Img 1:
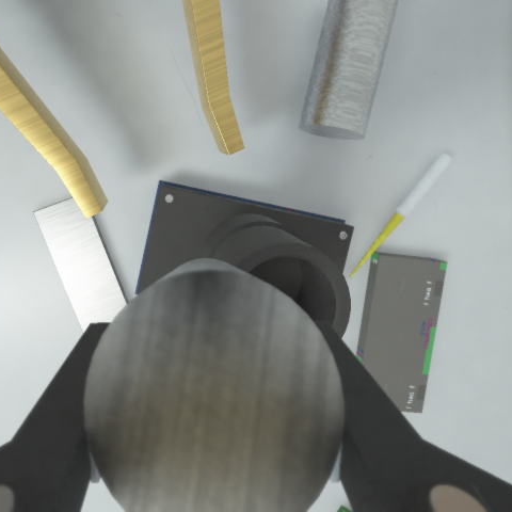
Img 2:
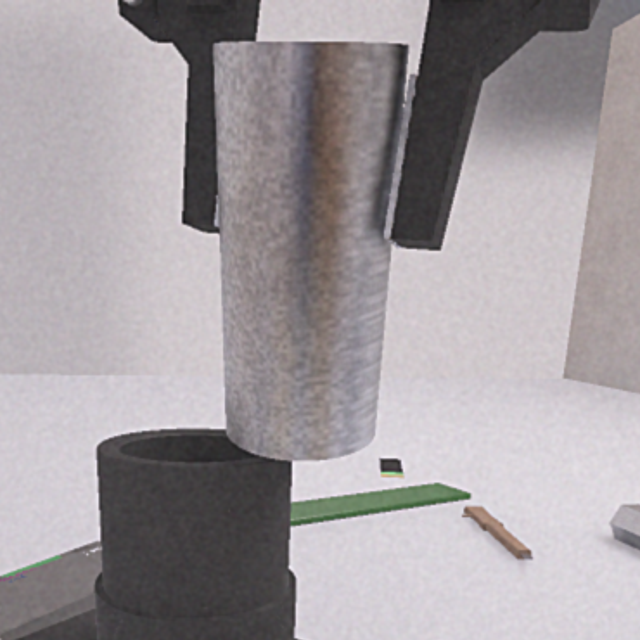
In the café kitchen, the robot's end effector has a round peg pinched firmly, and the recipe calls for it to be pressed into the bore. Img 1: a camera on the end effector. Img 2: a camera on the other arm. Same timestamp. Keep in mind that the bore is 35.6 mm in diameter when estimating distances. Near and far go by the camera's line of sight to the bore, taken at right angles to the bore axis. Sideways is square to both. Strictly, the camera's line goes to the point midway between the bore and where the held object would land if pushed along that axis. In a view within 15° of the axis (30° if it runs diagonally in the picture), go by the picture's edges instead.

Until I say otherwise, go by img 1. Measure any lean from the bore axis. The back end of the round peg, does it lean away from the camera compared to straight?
No

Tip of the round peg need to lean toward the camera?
Yes

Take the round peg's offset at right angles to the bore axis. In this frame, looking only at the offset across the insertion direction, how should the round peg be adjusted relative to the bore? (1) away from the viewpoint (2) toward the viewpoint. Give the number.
1

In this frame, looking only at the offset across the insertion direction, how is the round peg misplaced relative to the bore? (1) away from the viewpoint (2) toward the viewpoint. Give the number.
2

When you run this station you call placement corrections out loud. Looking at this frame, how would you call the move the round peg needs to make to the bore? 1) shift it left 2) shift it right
2

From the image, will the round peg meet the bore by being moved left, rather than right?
No
